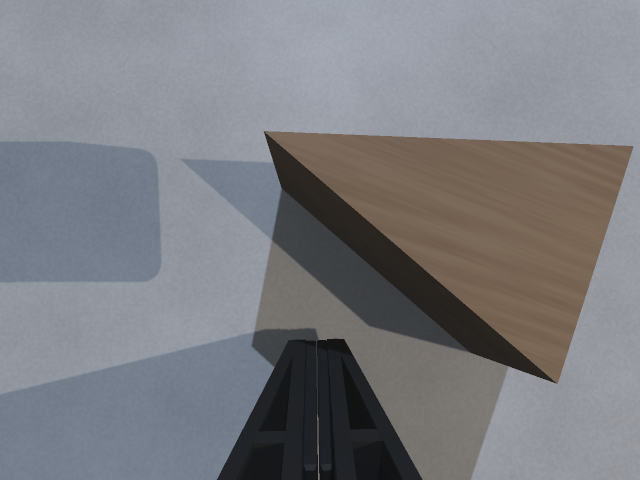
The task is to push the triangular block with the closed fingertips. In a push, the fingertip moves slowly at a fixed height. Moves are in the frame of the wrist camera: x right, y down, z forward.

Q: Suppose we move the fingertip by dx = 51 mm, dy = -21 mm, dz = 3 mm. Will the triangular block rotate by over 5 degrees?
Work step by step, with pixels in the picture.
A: The push goes from (316, 370) to (567, 264).
In the picture, it goes mostly right.
The center of mass is at (448, 233). Projected to the push's height, it's at (431, 241).
The push's line passes below the center of mass.
Pushing right, below the center of mass, turns it counterclockwise.
Answer: Yes.

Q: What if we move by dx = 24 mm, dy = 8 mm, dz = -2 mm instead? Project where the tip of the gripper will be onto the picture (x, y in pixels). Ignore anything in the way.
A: (439, 413)

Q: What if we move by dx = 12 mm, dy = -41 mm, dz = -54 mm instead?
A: (459, 42)
